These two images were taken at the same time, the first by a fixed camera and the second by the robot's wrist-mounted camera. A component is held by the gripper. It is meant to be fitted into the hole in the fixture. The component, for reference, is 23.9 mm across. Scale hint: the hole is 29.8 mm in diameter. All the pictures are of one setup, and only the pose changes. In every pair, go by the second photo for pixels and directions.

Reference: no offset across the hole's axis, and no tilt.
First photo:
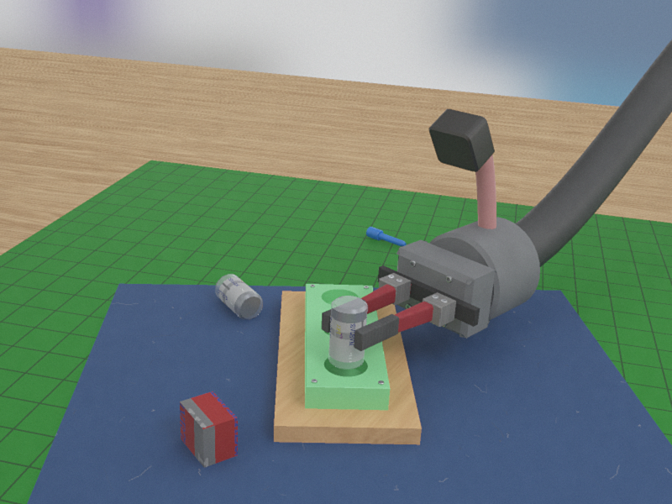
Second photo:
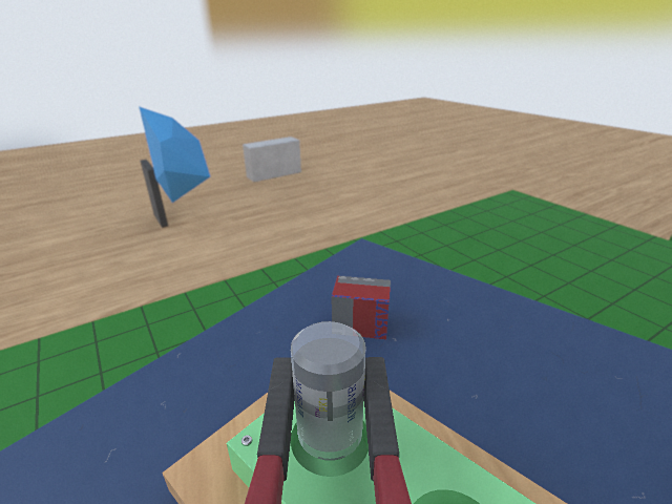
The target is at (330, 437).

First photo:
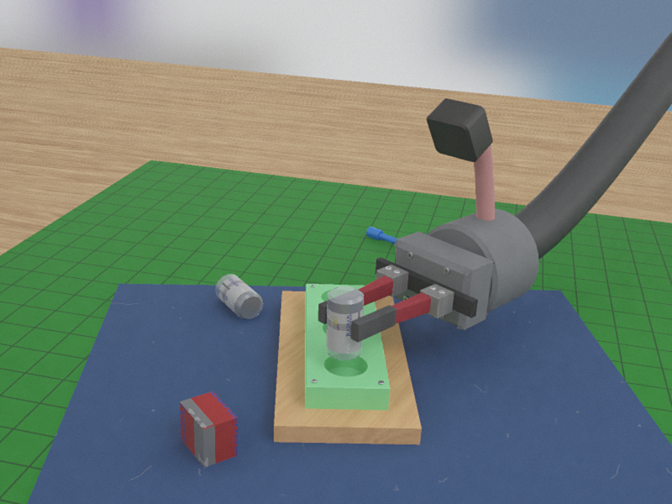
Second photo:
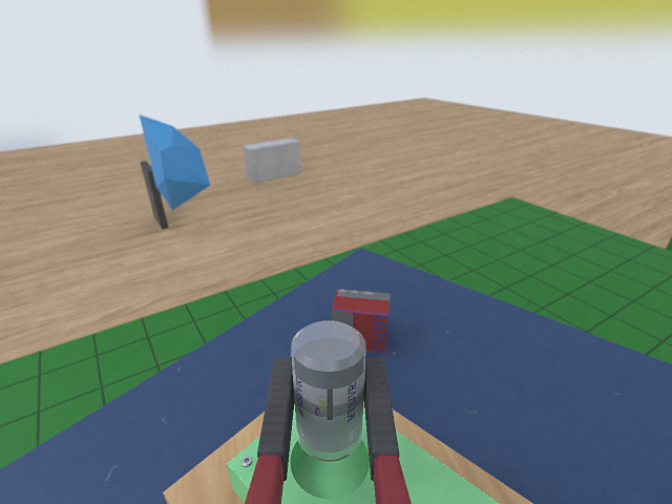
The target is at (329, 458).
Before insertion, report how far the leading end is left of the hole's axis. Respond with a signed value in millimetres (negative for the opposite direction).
-0.1

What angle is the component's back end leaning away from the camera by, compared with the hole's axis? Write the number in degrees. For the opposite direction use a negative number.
2

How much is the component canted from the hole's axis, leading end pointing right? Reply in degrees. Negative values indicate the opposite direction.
0
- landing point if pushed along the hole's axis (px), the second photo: (329, 452)

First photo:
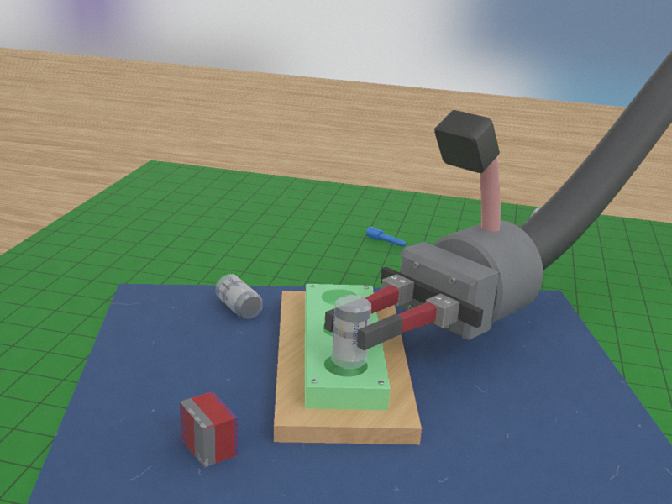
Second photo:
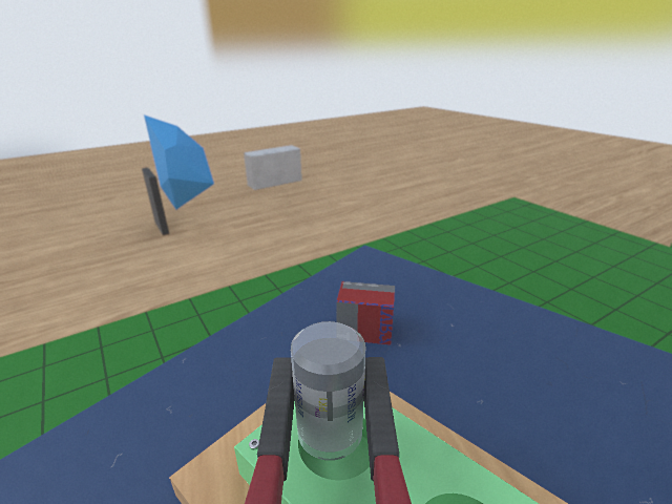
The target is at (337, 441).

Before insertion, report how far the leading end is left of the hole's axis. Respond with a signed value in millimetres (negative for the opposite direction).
2.8

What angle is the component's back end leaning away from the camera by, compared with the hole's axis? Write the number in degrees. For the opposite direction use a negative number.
-1

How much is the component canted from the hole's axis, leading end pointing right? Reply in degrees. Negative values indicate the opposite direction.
0
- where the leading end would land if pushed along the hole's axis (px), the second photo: (330, 440)

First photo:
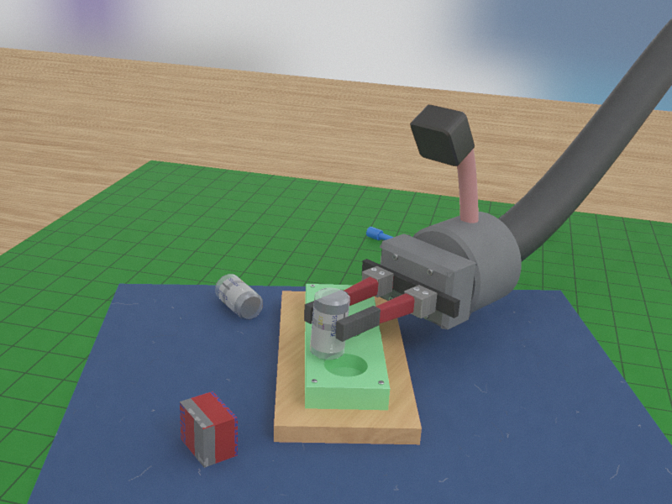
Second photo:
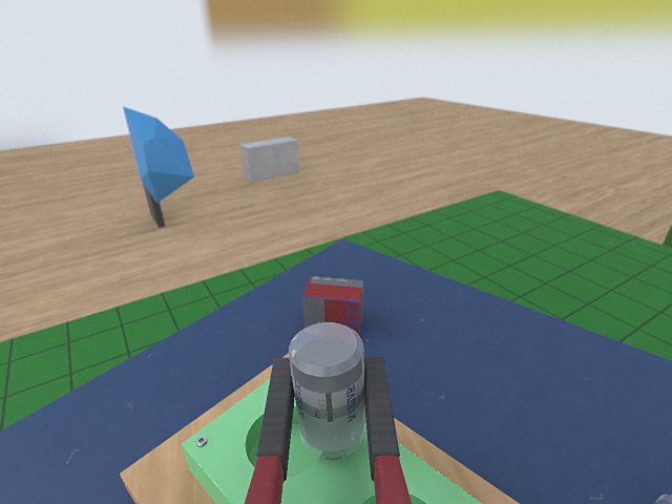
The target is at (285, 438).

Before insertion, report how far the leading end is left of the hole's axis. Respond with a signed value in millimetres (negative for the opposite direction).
-17.7

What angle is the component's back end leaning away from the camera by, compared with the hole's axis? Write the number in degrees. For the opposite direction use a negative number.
-1

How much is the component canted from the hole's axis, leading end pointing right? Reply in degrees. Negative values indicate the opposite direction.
2
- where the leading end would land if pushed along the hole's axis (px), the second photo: (332, 436)
